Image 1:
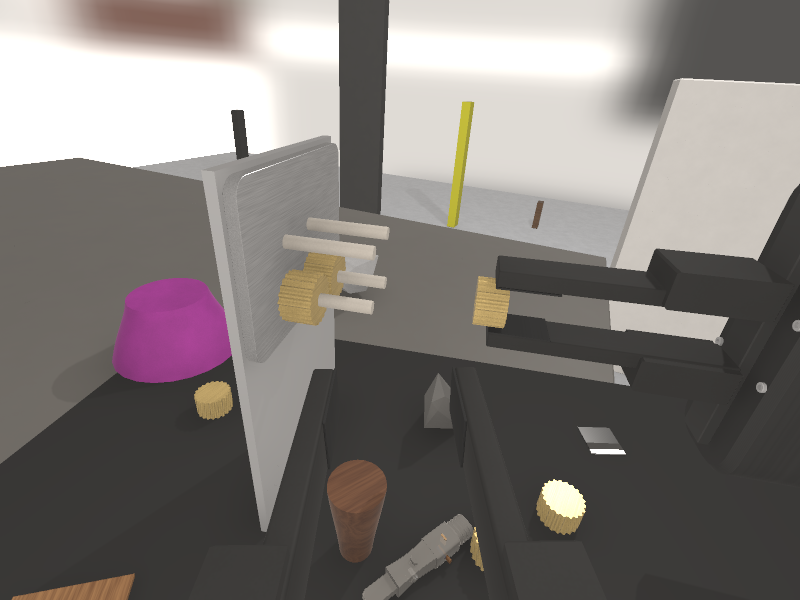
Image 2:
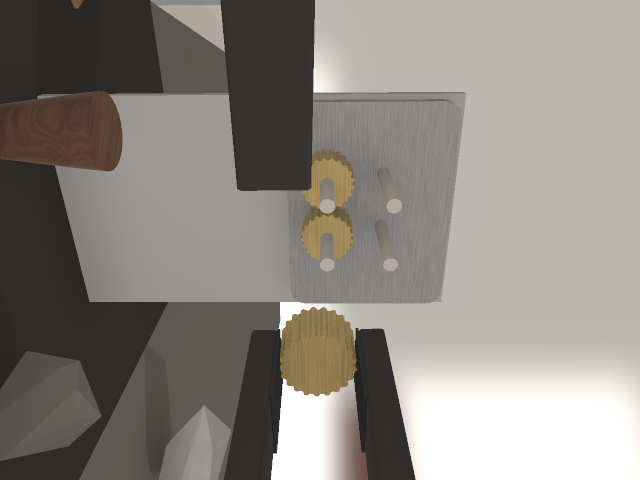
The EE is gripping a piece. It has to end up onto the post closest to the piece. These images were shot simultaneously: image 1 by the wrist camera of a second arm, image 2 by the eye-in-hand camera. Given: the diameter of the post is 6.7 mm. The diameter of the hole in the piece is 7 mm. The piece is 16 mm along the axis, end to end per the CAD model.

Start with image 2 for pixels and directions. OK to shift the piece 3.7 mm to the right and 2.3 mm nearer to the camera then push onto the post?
Yes. It's already straight, so go ahead.
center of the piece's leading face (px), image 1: [475, 300]
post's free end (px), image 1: [385, 282]
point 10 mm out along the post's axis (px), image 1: [403, 285]
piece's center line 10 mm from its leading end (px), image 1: [494, 302]
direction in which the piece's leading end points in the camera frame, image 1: [-0.98, -0.13, 0.16]
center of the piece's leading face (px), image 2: [317, 336]
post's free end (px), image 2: [327, 264]
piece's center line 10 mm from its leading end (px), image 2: [317, 354]
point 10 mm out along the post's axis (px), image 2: [327, 276]
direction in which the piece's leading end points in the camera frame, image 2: [-0.01, -0.44, 0.90]
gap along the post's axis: 49.6 mm
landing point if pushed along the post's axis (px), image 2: [319, 269]
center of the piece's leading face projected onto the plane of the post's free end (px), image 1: [386, 287]
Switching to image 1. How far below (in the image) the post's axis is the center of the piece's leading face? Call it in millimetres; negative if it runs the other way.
2.3
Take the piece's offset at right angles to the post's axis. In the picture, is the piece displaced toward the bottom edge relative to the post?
Yes
